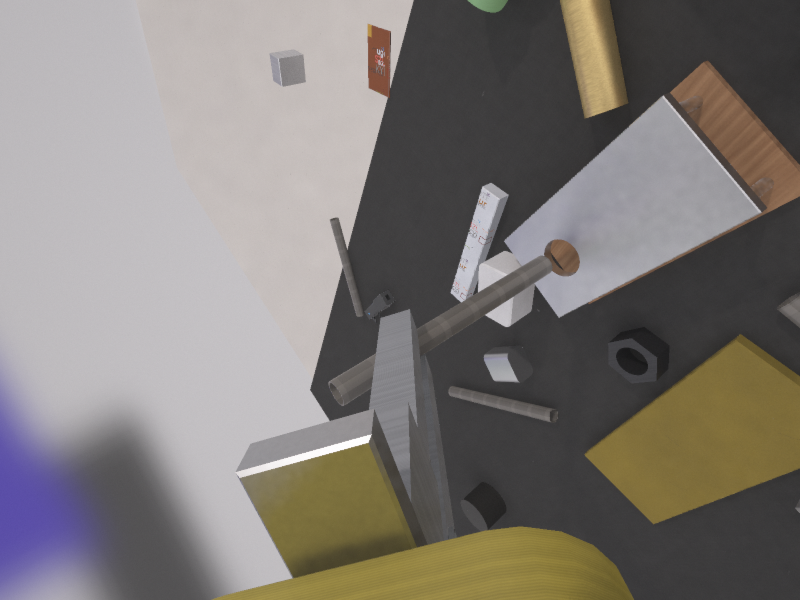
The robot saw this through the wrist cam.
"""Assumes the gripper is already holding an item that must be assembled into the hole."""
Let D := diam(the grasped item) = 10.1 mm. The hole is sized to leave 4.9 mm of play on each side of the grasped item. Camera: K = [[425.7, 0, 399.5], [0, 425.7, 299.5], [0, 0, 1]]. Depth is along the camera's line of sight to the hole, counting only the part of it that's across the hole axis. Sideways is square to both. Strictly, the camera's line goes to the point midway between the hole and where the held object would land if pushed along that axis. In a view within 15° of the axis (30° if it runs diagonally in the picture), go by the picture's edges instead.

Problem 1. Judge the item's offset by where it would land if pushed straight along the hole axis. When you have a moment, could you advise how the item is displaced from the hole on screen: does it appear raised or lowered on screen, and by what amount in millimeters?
Raised, 1.7 mm

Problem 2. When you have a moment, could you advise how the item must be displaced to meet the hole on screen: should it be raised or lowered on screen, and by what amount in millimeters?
Lowered, 1.7 mm

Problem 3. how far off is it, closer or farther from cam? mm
farther, 2.5 mm

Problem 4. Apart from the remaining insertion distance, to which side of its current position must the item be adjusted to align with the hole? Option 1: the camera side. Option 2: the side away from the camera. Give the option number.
1
